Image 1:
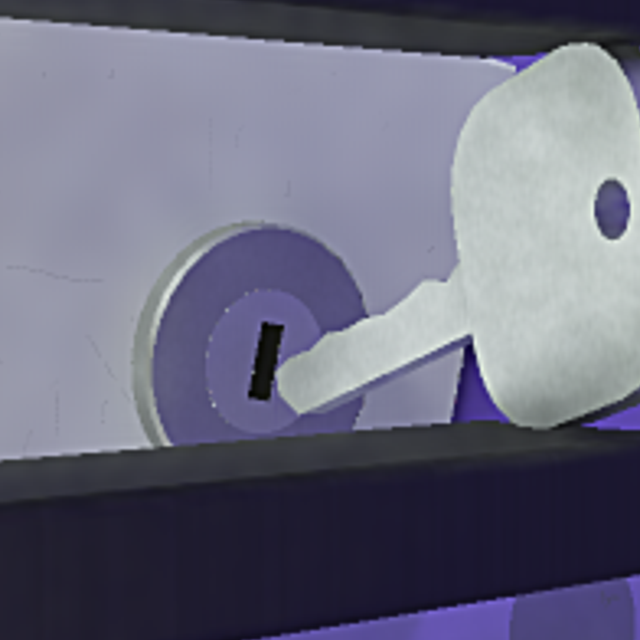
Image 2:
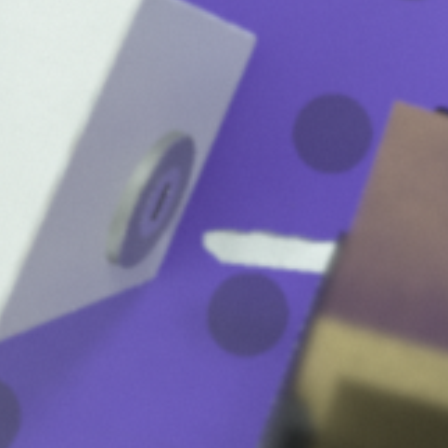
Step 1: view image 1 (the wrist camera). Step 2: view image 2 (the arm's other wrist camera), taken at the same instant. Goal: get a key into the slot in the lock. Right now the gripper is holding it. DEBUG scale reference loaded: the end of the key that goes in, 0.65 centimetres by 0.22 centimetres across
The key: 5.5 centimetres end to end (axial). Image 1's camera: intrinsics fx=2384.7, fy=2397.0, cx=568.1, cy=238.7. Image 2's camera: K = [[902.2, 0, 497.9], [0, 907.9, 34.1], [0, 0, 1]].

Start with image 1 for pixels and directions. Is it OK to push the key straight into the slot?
Not yet. Swing the key's rear end 17° down in the image and 12° farther from the camera, pivoting on its tip. Turn it 11° clockwise, as seen from its rear end. Shift the key 1.4 mm up in the image and 5.4 mm farther from the camera. Then guide it straight in.
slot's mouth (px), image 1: (265, 361)
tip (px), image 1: (289, 382)
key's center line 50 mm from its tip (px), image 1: (630, 209)
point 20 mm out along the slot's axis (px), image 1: (410, 385)
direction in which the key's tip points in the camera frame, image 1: [-0.54, 0.27, 0.80]
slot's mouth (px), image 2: (160, 201)
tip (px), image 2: (208, 238)
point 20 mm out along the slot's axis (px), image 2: (269, 246)
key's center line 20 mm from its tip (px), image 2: (324, 249)
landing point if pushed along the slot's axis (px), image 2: (145, 212)
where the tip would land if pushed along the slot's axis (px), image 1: (211, 369)
